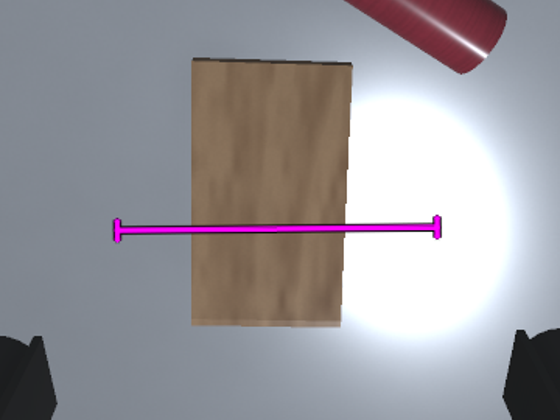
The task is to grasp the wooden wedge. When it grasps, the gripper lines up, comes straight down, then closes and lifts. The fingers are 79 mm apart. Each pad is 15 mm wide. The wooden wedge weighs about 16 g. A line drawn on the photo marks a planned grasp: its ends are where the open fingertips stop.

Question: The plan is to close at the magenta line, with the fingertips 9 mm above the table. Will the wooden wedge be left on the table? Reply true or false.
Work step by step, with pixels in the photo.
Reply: Open fingertips: (117, 230) and (437, 227)
Way in: clear.
The fingers overlap it by 8 mm from their tips.
Width at the pads: 36 mm
Once gripped, the pads press on it head-on.
Weight: about 16 g
Center of mass: (268, 218), 2 mm horizontally from the middle of where it's gripped
The pads can hold that.
Answer: false
